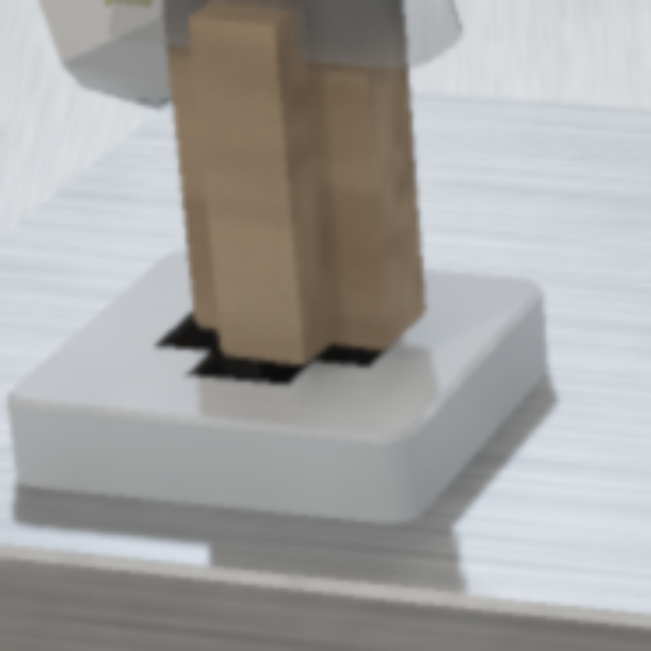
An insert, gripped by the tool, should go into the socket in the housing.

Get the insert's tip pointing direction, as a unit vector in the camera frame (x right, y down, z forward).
[0.01, 0.87, 0.49]
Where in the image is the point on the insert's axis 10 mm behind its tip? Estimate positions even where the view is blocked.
(298, 178)
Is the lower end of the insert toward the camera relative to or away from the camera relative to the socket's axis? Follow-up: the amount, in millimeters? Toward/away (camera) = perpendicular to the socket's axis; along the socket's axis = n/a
Toward, 1.4 mm
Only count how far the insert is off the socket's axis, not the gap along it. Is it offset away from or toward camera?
Toward
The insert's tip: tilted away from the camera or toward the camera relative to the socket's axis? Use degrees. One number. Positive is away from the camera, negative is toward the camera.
0
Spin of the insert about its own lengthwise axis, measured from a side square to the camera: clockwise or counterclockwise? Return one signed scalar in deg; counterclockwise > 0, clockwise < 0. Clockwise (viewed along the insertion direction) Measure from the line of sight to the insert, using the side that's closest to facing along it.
-28
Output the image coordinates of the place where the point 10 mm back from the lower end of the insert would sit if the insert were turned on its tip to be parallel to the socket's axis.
(298, 178)
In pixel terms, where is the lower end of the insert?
(311, 322)
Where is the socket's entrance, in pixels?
(281, 336)
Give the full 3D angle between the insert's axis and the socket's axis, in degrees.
0°
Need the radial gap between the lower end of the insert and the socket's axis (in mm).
2.4 mm
